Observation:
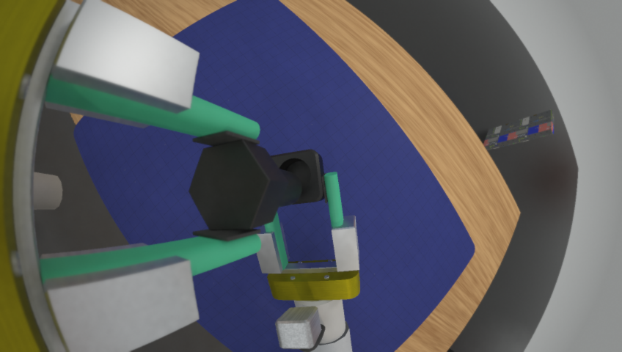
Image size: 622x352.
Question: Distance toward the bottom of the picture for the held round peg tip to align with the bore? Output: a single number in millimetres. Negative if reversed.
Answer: -11.3
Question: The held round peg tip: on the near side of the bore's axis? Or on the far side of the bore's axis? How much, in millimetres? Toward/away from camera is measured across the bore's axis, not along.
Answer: 0.0 mm
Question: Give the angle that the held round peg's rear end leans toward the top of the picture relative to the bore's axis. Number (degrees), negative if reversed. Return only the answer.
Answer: 0.0
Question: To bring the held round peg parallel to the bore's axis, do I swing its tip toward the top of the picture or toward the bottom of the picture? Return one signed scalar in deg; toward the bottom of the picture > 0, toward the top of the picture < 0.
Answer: 0.0
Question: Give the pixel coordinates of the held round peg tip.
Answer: (285, 188)
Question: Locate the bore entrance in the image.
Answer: (293, 175)
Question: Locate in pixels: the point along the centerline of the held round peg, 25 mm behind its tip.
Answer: (273, 188)
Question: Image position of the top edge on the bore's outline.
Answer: (295, 158)
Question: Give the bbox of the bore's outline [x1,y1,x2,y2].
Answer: [277, 158, 310, 193]
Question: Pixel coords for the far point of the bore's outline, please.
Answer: (277, 173)
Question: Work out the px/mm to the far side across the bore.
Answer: 1.1
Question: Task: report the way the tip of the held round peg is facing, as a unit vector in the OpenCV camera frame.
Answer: [0.21, 0.06, 0.97]
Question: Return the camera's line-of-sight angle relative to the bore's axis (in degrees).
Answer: 17.1
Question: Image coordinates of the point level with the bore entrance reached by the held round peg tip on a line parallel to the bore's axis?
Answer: (292, 188)
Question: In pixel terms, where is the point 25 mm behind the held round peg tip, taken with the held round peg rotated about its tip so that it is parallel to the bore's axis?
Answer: (273, 188)
